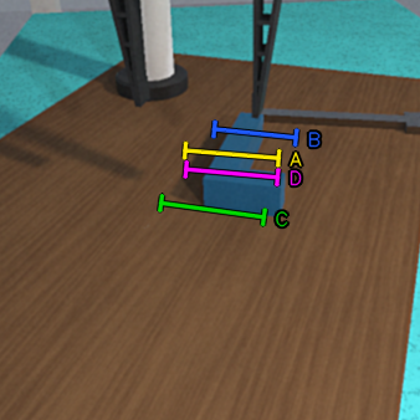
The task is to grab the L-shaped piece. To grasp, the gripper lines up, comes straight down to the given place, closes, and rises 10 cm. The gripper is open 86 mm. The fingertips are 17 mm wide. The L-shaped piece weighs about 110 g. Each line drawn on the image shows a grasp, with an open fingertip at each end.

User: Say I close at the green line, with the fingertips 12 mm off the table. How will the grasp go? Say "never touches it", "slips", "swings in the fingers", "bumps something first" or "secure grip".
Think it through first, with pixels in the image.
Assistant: Open fingertips: [161, 203] and [263, 217]
Way in: clear.
Between the pads: nothing. They close 10 mm to the side of it.
Answer: never touches it
